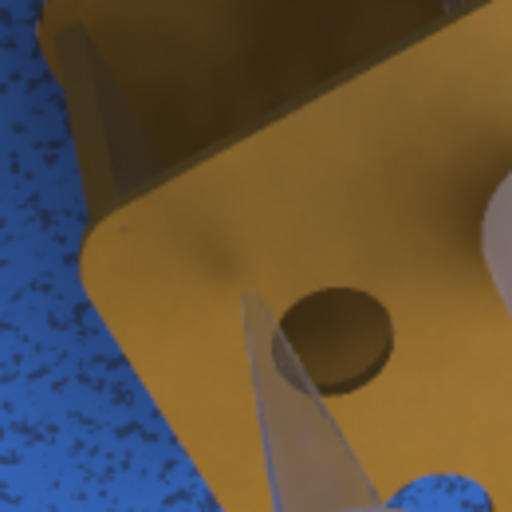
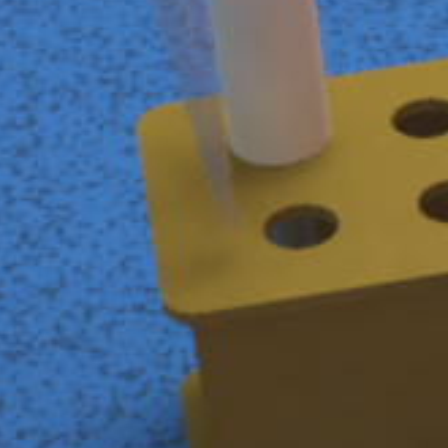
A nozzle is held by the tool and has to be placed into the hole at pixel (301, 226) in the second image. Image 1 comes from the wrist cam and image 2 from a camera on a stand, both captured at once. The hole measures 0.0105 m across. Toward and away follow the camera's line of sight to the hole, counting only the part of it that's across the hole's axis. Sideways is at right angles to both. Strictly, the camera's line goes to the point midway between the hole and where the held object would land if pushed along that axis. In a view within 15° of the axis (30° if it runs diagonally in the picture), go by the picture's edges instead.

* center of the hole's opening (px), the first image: (333, 342)
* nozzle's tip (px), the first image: (250, 300)
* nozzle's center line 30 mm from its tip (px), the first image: (310, 465)
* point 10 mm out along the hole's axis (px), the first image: (353, 401)
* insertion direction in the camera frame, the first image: [-0.03, -0.61, 0.79]
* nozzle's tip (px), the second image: (231, 228)
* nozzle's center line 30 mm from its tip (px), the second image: (186, 37)
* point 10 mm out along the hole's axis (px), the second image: (293, 166)
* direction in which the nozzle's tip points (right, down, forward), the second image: [0.20, 0.89, 0.41]
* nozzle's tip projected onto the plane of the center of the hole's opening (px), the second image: (234, 253)
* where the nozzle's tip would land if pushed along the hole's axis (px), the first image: (243, 276)
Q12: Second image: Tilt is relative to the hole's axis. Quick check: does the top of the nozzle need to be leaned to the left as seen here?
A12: No.
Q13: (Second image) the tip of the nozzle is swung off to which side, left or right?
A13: right
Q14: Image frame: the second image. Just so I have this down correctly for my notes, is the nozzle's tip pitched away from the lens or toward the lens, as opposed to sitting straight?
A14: Toward
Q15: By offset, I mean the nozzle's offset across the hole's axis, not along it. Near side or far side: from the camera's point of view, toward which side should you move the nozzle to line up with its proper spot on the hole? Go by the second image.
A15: Far side
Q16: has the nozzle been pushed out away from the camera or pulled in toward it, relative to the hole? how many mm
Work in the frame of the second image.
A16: pulled in toward the camera, 4 mm
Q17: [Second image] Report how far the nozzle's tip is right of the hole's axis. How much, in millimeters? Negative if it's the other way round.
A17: -9
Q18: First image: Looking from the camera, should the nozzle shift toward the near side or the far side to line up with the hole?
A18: Far side
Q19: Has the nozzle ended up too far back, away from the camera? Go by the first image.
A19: No
